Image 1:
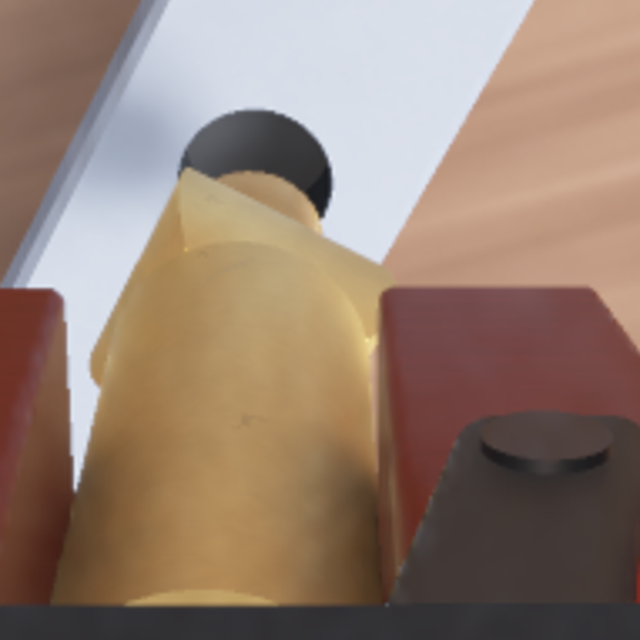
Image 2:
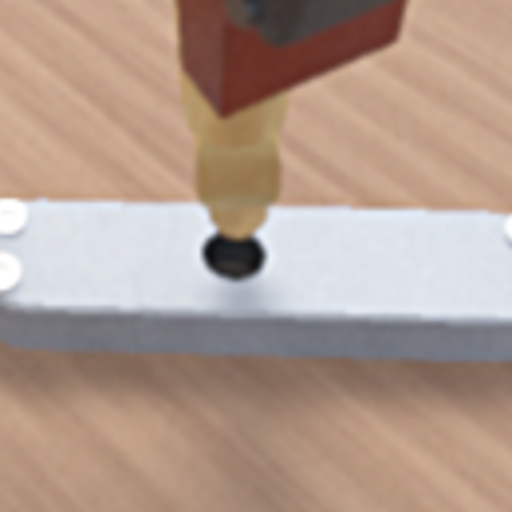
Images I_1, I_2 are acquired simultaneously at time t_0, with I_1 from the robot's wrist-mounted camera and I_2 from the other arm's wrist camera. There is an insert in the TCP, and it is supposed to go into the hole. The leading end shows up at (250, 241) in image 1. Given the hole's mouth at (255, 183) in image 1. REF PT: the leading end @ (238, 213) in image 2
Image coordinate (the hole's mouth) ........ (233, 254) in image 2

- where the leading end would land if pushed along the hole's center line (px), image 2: (233, 254)
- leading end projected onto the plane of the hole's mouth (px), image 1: (254, 181)
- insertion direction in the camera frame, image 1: [0.01, -0.52, 0.85]
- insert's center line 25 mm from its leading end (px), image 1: (238, 380)

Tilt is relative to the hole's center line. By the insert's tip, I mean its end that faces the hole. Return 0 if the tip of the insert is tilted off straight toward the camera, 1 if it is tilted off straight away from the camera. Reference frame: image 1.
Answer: 1
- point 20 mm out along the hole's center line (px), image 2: (244, 166)
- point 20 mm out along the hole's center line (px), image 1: (245, 312)
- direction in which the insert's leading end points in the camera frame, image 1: [0.00, -0.43, 0.90]
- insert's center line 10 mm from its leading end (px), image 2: (237, 170)
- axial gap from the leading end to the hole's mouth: 9.8 mm
